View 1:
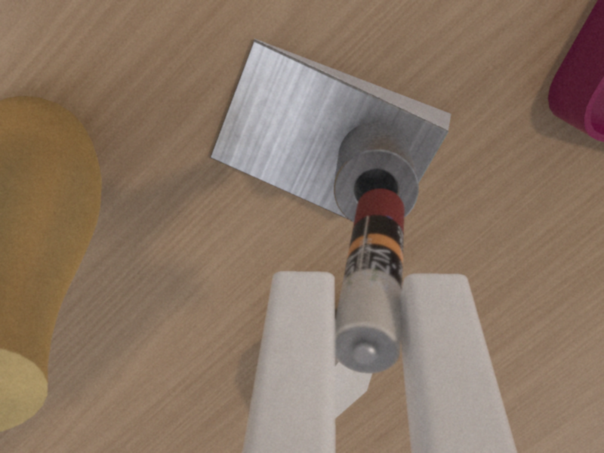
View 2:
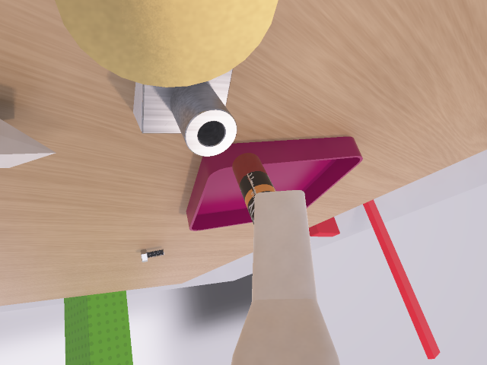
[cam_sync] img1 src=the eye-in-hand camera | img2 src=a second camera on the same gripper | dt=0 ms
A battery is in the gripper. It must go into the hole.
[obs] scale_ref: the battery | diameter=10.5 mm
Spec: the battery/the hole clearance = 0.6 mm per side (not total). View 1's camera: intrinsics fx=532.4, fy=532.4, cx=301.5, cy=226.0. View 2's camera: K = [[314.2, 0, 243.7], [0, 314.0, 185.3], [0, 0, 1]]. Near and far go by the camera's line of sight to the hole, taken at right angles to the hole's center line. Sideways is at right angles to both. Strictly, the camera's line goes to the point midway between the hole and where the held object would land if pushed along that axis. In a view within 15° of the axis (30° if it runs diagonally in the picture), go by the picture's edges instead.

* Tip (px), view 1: (380, 209)
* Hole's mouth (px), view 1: (375, 190)
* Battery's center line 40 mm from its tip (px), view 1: (366, 332)
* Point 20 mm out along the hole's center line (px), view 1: (377, 221)
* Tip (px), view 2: (246, 164)
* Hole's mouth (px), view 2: (211, 134)
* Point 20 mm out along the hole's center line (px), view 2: (227, 161)
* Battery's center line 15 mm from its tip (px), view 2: (257, 189)
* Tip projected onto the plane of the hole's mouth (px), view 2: (223, 130)
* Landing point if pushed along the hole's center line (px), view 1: (377, 171)
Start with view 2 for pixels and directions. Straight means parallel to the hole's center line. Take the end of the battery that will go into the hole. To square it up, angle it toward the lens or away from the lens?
Toward the lens
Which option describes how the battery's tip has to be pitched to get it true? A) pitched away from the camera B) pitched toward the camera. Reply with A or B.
B
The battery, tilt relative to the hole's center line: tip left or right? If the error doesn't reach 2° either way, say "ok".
Right
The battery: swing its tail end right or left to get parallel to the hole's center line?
Right
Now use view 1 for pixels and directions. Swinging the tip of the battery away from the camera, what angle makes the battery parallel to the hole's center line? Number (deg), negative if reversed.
6
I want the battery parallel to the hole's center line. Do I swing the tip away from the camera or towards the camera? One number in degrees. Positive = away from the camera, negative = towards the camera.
6
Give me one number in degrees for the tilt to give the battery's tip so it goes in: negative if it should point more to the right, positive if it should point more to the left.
+5°
